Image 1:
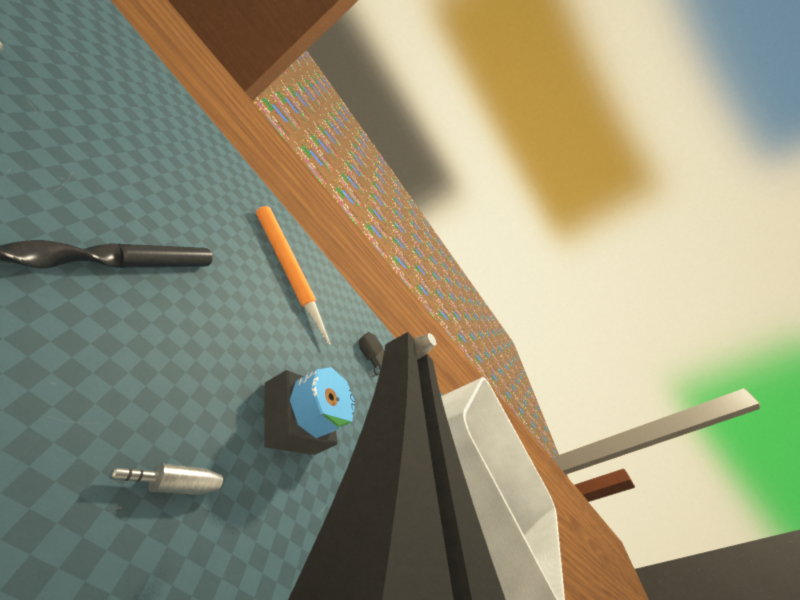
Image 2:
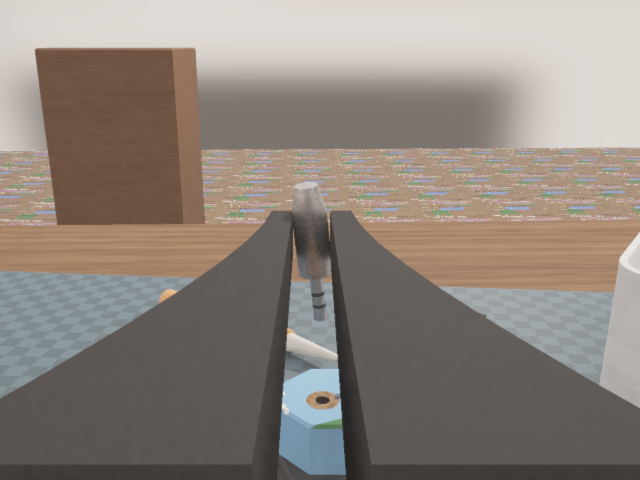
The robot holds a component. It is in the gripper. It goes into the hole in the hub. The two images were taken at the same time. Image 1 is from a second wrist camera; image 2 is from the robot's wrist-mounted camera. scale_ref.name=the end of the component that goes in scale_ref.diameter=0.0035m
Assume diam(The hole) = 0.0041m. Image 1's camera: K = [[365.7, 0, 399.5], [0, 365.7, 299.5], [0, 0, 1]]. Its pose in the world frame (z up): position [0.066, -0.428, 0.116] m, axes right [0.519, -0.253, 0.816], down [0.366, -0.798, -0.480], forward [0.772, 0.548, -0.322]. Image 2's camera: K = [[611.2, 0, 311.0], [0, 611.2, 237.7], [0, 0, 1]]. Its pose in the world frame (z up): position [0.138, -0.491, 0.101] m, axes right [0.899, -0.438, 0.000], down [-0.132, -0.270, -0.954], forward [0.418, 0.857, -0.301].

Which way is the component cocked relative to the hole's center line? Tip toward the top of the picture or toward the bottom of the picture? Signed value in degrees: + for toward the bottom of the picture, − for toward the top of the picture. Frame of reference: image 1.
+2
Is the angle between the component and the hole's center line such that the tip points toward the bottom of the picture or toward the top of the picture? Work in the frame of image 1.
Down
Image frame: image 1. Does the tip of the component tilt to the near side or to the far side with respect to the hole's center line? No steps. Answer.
Far side
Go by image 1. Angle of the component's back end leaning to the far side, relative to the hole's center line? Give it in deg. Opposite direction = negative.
-7
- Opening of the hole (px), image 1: (331, 396)
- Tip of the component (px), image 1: (369, 375)
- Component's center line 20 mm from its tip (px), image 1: (401, 357)
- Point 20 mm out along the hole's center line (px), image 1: (362, 380)
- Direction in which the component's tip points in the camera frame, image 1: [-0.75, 0.51, 0.42]
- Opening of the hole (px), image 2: (322, 400)
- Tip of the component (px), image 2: (320, 319)
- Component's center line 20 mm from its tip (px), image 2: (313, 251)
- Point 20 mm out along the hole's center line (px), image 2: (323, 335)
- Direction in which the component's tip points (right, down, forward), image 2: [0.10, 0.93, 0.37]
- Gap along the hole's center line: 0.025 m
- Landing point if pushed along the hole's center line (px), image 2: (320, 400)
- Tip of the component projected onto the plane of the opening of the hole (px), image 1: (330, 396)
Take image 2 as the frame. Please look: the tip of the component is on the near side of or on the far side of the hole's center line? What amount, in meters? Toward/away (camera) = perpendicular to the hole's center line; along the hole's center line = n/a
0.000 m
